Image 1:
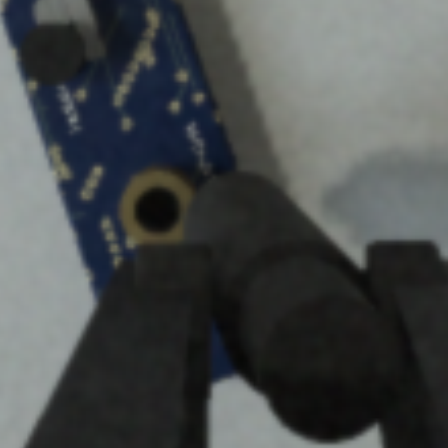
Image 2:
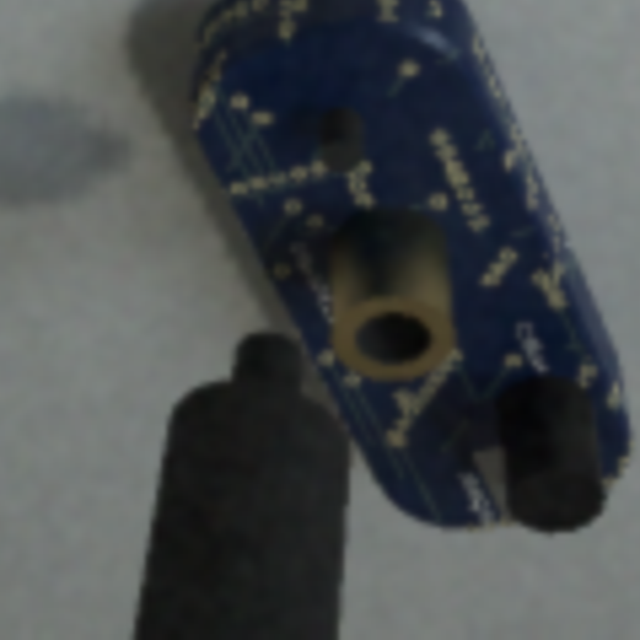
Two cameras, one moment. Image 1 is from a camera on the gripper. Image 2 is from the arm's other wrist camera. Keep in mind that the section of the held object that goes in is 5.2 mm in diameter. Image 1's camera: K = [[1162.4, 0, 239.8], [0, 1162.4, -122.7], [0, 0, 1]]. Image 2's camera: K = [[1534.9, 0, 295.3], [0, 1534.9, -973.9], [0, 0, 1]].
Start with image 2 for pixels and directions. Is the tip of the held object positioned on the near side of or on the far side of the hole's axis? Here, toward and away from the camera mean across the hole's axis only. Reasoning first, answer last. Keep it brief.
Tip at (269, 353), hole at (393, 339)
Gap along the axis ≈ 1.5 mm
Pushed straight in, it lands at (269, 331)
Its miss has a component of 9.6 px to the near side
Scale that way ≈ 8.99 px/mm
Offset = 9.6 / 8.99 = 1.1 mm
So: Near side

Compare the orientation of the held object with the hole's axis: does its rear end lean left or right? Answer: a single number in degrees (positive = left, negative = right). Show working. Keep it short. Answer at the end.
Tip at (269, 353)
10 mm back along its center line: (249, 520)
If it were straight, that would be at (267, 521)
The difference has a component of 17.4 px left
At about 14.72 px/mm, that's 17.4 / 14.72 = 1.2 mm
Its rear end leans asin(1.2 / 10) = 7° that way, so its tip points right
So: 7
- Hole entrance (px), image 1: (157, 210)
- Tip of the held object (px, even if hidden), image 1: (233, 219)
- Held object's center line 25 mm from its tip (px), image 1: (263, 265)
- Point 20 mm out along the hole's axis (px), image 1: (145, 244)
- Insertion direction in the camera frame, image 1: [-0.01, 0.10, 0.99]
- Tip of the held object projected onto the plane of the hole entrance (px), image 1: (233, 217)
